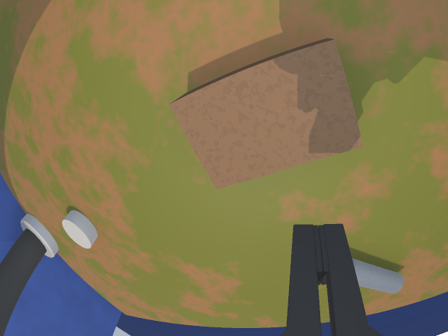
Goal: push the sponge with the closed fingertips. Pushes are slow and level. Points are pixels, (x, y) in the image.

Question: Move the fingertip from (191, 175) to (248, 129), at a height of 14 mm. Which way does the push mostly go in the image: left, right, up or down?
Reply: right

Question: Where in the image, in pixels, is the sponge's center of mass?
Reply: (267, 115)

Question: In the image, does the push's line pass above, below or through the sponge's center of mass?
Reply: Through it

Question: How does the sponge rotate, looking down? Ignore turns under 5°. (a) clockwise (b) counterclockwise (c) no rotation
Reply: c
